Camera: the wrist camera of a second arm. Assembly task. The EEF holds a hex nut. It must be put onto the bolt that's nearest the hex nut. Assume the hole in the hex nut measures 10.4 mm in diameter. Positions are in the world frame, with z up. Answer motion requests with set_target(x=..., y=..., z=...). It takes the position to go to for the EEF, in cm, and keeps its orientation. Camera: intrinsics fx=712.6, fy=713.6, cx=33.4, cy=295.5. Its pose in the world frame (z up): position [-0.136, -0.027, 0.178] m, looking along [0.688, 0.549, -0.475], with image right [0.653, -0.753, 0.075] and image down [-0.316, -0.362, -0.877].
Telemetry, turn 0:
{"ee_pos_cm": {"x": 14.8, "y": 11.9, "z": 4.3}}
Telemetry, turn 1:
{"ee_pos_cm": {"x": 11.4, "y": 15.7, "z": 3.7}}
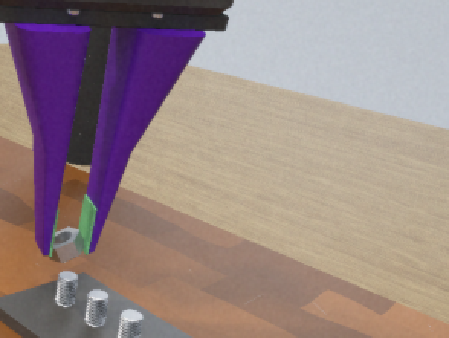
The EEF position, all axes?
{"x": 11.4, "y": 15.7, "z": 3.7}
